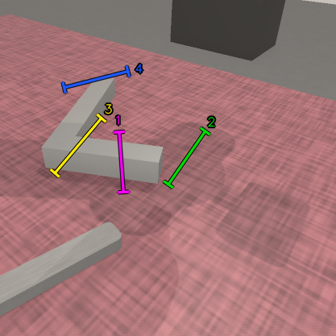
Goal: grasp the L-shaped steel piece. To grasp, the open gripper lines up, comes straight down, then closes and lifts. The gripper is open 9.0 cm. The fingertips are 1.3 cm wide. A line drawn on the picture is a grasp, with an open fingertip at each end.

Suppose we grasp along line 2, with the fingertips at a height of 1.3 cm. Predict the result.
The fingers miss it, and close on air.
